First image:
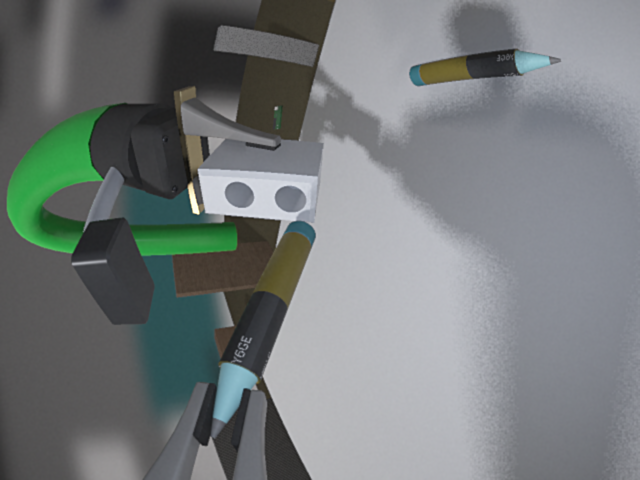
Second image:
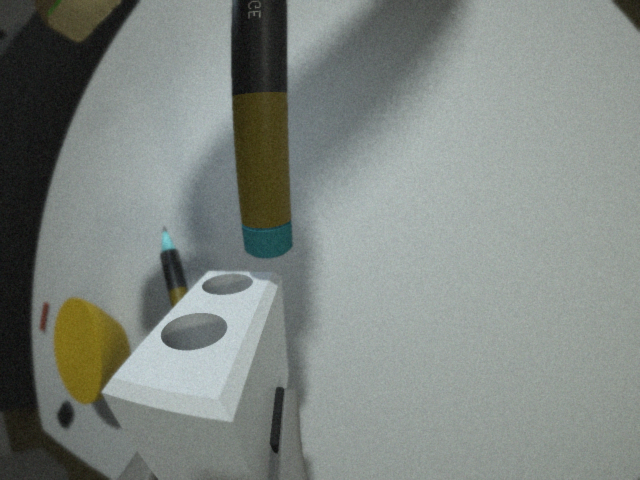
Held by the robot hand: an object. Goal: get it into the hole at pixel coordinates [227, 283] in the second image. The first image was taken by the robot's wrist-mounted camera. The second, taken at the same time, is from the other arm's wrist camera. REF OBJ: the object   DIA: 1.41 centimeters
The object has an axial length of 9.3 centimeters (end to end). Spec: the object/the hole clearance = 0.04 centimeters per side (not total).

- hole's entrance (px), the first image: (290, 199)
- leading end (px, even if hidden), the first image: (301, 231)
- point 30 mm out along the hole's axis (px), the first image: (278, 242)
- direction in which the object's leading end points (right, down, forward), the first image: [0.22, -0.63, 0.75]
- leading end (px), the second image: (268, 248)
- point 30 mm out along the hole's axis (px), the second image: (218, 176)
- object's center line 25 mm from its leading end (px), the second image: (262, 162)
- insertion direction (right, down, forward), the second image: [0.00, 0.96, 0.28]
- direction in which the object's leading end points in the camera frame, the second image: [0.00, 0.90, 0.43]
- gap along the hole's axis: 8.3 mm
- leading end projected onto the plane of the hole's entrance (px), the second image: (270, 275)
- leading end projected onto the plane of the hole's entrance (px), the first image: (303, 220)

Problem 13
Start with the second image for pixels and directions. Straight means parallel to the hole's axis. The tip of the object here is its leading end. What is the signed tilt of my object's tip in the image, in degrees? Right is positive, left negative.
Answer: 3°

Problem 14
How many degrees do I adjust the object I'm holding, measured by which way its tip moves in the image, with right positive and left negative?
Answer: -3°

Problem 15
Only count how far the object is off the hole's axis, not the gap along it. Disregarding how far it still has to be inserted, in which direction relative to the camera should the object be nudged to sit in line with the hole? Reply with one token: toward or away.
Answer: toward

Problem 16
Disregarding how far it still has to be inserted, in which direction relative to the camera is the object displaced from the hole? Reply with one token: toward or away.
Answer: away

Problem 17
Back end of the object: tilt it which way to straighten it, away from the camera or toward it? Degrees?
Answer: Away from the camera, 9°

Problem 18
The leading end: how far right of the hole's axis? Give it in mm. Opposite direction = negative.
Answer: 12.9

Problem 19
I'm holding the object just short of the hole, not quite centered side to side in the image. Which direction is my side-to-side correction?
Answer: Leftward.
